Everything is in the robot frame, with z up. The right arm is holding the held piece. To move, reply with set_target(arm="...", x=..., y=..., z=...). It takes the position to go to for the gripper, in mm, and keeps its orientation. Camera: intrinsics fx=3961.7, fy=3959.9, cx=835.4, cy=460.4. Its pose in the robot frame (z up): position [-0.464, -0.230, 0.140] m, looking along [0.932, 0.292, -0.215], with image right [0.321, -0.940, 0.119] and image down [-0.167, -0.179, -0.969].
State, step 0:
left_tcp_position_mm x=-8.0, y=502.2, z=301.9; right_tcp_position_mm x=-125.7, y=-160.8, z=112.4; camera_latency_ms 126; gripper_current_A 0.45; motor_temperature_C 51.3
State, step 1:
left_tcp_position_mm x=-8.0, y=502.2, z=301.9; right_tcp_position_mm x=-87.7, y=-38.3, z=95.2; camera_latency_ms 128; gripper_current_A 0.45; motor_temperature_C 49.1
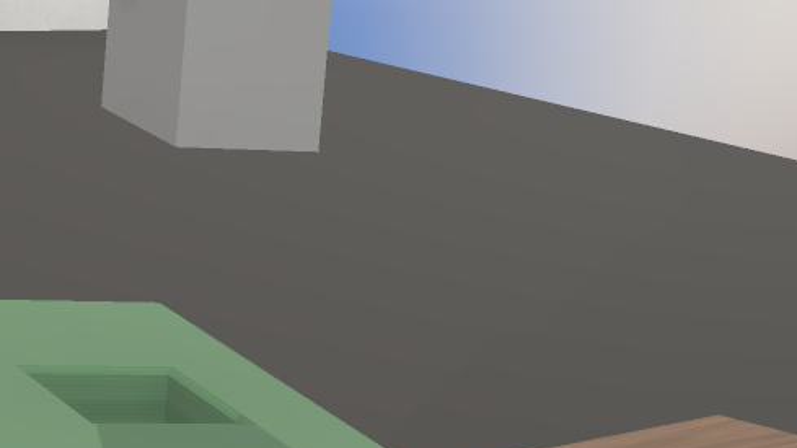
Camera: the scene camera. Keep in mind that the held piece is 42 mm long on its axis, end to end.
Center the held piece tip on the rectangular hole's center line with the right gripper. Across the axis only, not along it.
set_target(arm="right", x=-92.7, y=-34.8, z=95.2)
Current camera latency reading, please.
128 ms
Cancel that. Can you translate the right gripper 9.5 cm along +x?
set_target(arm="right", x=7.3, y=-38.3, z=95.2)
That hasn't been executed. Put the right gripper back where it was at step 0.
set_target(arm="right", x=-125.7, y=-160.8, z=112.4)
